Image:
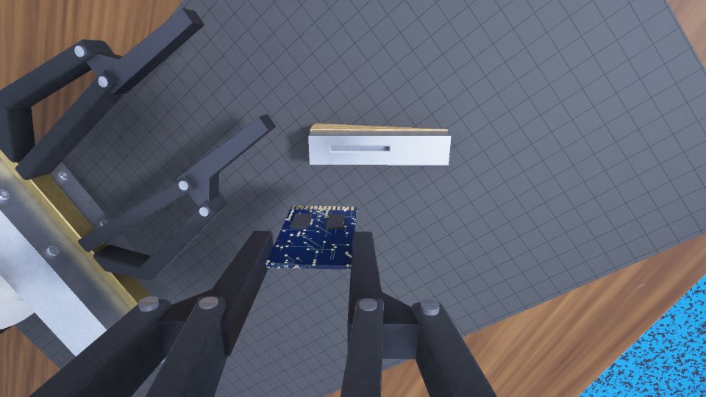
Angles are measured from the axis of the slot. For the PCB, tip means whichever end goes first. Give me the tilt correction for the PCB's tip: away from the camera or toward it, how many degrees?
Away from the camera, 2°
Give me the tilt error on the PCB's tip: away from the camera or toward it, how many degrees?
Toward the camera, 2°
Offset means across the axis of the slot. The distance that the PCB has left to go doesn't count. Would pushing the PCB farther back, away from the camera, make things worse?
Yes
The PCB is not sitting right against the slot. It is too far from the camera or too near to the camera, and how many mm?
Too far from the camera, by 18.6 mm.
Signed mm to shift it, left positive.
-12.7 mm
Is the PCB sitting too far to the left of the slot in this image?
Yes
